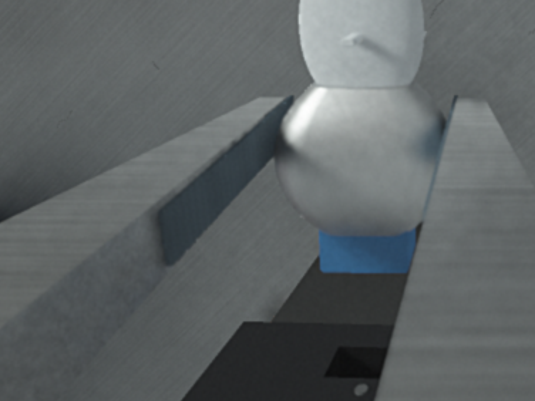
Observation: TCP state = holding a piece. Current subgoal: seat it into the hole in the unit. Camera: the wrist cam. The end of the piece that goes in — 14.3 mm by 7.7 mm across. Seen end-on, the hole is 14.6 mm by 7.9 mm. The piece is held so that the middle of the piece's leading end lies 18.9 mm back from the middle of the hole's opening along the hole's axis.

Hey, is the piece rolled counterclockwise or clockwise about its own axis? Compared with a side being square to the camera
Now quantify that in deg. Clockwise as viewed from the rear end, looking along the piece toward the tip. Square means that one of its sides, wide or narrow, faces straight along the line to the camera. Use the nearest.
Clockwise, 14 degrees
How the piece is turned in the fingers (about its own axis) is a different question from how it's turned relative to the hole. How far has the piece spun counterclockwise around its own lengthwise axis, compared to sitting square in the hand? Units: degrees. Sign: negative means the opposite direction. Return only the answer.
0
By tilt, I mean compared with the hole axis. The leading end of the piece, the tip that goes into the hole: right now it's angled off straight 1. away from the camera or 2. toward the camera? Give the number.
1
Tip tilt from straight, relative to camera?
3° away from the camera.
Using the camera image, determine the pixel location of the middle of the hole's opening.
(372, 362)
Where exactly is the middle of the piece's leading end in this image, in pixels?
(370, 260)
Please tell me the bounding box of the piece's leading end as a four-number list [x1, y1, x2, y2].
[323, 248, 413, 273]
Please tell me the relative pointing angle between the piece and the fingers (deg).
93 degrees
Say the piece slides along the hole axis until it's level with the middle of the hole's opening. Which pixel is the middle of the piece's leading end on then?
(372, 362)
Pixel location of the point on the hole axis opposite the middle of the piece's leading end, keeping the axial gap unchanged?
(369, 260)
